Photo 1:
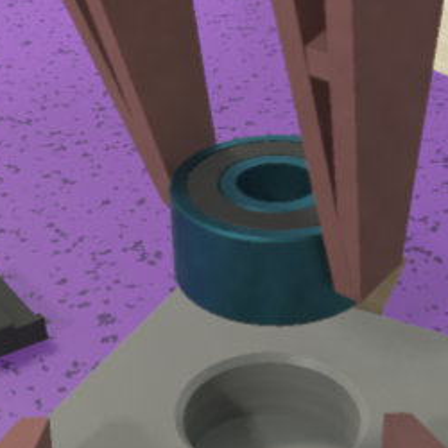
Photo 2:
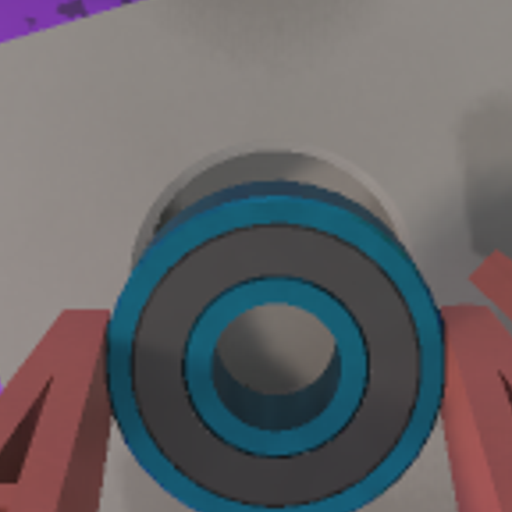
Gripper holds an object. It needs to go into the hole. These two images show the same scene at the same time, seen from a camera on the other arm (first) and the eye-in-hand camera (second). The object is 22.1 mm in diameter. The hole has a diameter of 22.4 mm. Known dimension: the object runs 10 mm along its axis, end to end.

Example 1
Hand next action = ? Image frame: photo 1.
It's lined up and straight, so guide it straight in.
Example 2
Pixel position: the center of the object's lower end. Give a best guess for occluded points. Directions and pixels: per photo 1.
(274, 266)
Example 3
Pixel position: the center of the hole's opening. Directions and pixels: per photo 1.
(271, 412)
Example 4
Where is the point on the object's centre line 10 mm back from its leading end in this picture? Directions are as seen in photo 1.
(276, 182)
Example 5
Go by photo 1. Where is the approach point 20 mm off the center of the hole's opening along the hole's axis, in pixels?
(275, 276)
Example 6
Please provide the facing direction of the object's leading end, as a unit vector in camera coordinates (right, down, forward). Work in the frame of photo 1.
[0.01, 0.72, 0.69]
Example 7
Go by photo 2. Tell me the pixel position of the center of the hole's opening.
(274, 286)
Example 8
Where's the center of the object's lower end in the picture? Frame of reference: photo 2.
(275, 337)
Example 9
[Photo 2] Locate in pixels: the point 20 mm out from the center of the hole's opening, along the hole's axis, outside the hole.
(275, 331)
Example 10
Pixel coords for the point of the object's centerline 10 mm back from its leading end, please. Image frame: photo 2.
(276, 367)
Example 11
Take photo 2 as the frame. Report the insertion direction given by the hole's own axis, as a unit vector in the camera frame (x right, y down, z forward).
[-0.02, -0.21, 0.98]
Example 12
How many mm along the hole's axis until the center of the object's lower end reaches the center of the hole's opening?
21.3 mm
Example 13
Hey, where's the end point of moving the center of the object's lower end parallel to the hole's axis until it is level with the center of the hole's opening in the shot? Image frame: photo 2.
(275, 287)
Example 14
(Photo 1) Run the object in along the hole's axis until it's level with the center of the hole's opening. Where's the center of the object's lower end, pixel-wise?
(271, 412)
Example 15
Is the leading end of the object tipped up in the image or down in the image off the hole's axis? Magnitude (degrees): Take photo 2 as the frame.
0°
